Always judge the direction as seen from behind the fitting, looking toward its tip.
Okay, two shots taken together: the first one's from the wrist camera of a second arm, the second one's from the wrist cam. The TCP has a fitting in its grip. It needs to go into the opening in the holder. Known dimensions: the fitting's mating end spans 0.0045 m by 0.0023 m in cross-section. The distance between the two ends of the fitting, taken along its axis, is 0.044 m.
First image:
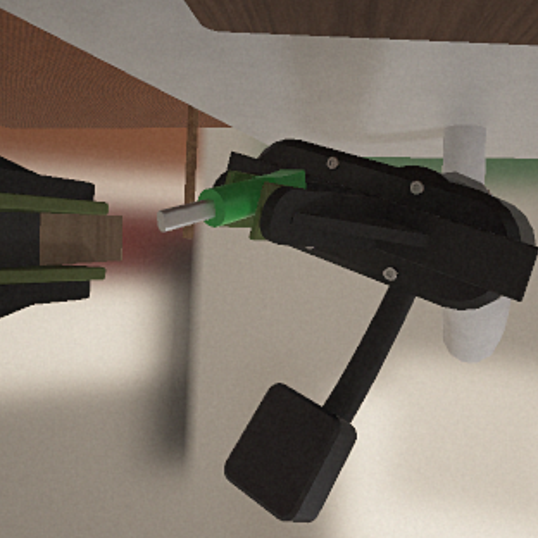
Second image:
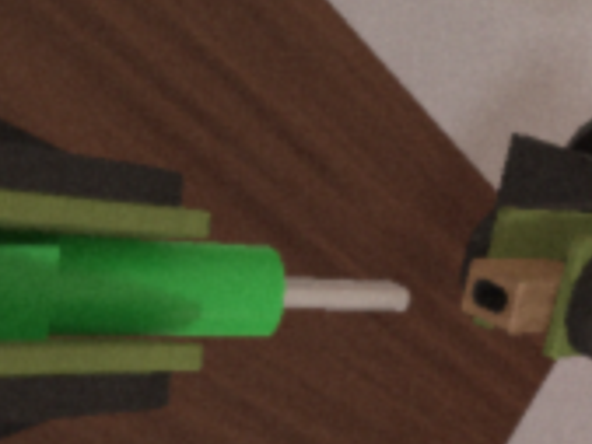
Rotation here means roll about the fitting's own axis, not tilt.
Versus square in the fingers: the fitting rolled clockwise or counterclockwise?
clockwise
